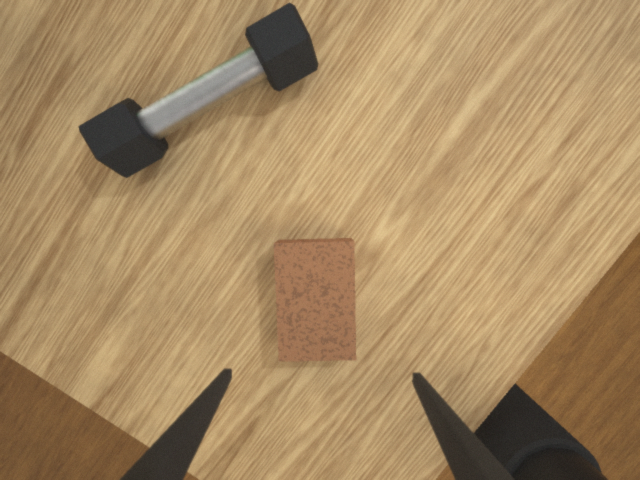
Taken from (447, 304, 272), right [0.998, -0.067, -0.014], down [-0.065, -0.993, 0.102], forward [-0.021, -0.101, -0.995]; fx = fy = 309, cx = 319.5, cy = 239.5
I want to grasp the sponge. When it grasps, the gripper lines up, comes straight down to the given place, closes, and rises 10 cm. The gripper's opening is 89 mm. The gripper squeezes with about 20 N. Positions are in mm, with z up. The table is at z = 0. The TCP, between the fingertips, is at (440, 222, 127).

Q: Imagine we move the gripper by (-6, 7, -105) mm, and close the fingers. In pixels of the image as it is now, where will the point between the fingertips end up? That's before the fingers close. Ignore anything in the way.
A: (315, 299)

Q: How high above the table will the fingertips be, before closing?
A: 22 mm

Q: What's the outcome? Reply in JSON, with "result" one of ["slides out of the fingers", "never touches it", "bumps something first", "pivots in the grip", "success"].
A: {"result": "success"}
